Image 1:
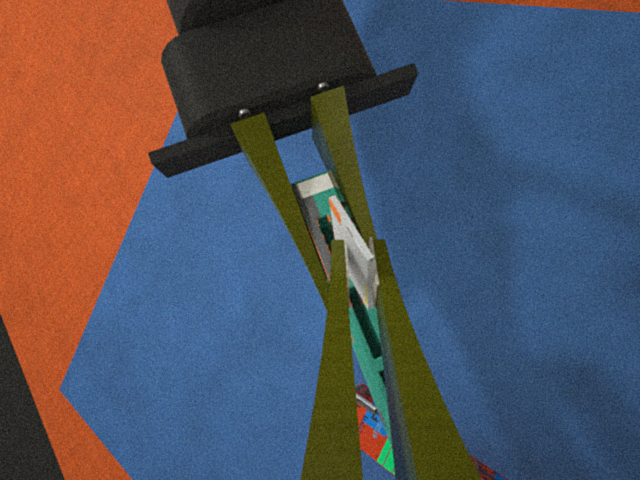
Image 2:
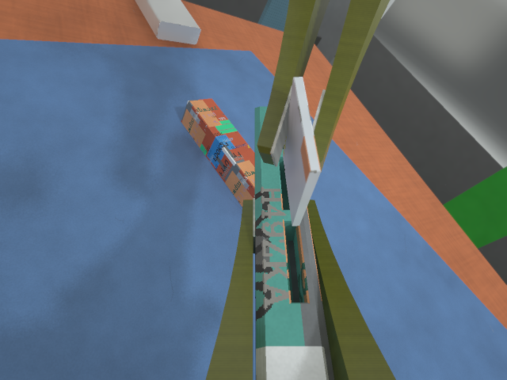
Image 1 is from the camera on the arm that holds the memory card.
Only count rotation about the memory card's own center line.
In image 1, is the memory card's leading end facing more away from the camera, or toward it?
Away
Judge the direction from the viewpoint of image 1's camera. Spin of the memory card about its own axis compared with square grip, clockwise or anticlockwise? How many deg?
Anticlockwise, 23 degrees
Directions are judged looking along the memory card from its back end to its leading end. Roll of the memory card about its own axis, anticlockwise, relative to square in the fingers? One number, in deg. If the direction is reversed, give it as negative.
+23
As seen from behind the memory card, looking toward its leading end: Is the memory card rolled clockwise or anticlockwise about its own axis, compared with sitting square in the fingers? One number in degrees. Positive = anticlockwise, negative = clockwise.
+23
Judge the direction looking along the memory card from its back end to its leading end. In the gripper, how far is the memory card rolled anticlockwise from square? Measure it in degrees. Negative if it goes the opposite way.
+23
